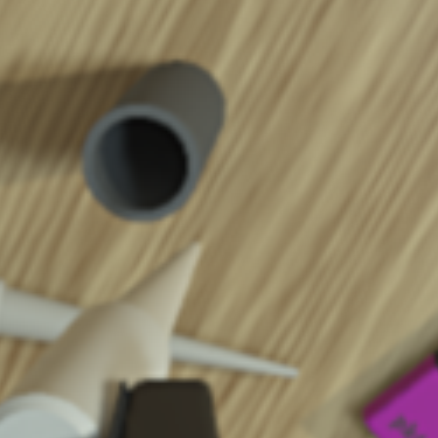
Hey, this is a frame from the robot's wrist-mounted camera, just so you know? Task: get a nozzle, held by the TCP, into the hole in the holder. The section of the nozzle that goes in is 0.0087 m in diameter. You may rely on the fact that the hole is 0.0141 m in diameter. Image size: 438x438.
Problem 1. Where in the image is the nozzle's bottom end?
(194, 247)

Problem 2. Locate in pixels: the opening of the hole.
(140, 164)

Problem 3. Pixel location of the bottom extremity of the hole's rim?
(142, 212)

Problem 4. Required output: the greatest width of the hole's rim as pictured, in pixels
99 px

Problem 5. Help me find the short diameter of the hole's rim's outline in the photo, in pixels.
95 px

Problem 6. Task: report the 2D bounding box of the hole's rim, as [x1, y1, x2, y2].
[92, 115, 189, 212]

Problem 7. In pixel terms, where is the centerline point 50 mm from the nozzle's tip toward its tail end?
(125, 342)

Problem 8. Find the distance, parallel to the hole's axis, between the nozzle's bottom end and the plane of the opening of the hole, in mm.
Hard to tell when looking along the axis: roughly 16 to 43 mm. A side view would help.

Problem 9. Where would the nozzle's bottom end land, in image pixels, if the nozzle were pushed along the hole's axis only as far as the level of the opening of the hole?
(209, 207)

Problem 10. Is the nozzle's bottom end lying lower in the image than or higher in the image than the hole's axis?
Lower

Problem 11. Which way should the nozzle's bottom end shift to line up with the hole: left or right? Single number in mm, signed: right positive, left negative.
-9.8

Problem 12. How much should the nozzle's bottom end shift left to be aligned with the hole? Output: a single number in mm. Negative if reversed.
9.8

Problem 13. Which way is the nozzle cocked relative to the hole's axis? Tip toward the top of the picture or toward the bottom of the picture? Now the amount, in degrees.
Down, 0.9°

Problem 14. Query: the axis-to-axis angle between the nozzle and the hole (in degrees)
3.5°
